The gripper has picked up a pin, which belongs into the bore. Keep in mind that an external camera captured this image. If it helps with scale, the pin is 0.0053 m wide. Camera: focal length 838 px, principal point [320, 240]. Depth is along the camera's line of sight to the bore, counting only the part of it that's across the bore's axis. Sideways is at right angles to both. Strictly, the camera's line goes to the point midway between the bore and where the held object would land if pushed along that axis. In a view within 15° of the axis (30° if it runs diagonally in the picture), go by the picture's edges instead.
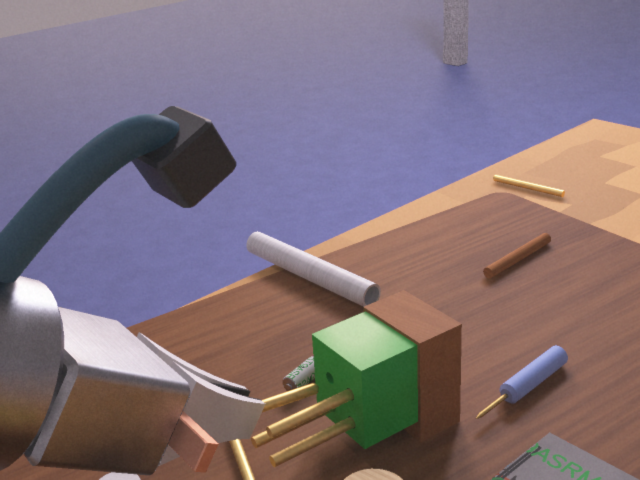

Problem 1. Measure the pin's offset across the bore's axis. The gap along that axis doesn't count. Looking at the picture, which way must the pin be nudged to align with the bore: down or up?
Up
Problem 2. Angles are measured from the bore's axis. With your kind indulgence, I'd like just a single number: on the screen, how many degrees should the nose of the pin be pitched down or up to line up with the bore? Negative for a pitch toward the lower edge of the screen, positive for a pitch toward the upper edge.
+6°
